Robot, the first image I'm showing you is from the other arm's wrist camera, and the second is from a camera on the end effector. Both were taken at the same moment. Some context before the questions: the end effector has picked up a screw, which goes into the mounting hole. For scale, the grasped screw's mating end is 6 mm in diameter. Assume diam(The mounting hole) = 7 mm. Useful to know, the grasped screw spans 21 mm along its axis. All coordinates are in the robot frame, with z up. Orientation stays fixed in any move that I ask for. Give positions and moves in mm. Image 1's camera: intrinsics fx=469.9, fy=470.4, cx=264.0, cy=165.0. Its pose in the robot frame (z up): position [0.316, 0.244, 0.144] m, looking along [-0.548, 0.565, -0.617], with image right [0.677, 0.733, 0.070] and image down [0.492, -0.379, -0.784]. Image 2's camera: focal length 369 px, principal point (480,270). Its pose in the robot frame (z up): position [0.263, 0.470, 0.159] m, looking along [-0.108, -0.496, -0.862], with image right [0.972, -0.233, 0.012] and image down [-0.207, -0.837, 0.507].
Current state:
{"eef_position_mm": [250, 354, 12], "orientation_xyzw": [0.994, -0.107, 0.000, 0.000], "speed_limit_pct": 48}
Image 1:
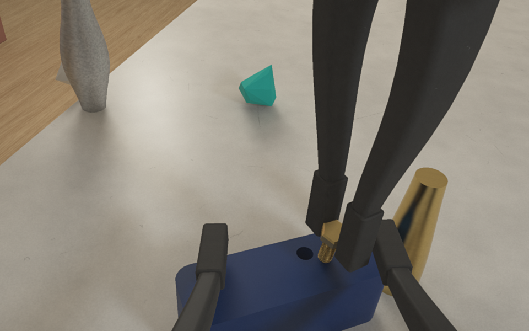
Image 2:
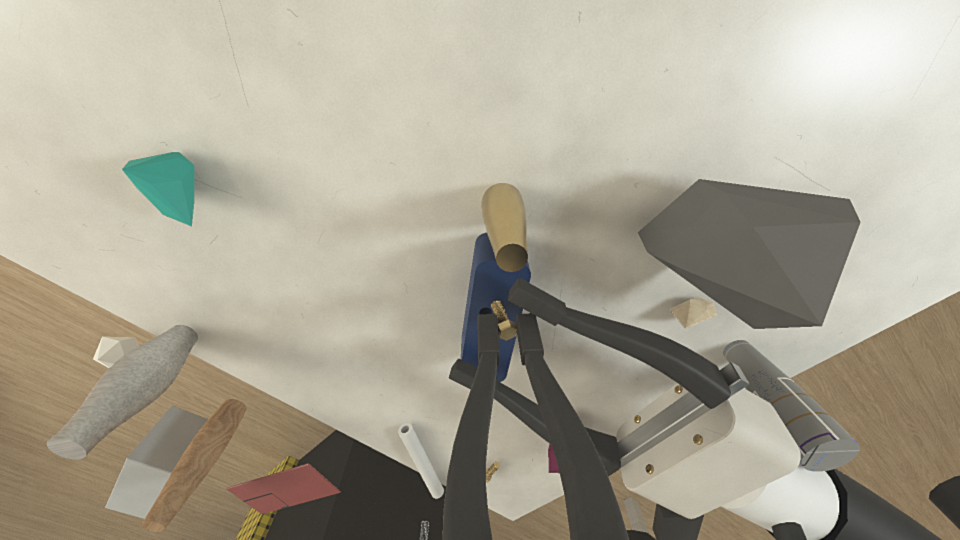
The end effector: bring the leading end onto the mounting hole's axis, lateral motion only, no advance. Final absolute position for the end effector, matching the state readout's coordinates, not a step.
[243, 349, 12]

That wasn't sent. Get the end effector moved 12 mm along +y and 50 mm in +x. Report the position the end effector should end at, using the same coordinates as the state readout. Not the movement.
[300, 366, 12]
